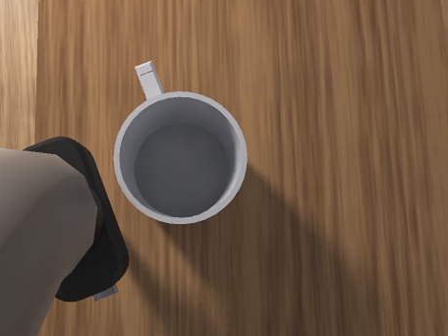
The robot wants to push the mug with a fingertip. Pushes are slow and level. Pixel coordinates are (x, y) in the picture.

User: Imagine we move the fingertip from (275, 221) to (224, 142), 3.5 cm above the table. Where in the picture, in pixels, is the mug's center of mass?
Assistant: (178, 157)

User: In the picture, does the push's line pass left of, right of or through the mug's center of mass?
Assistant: Right of it

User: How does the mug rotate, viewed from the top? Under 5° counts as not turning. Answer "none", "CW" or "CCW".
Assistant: CCW
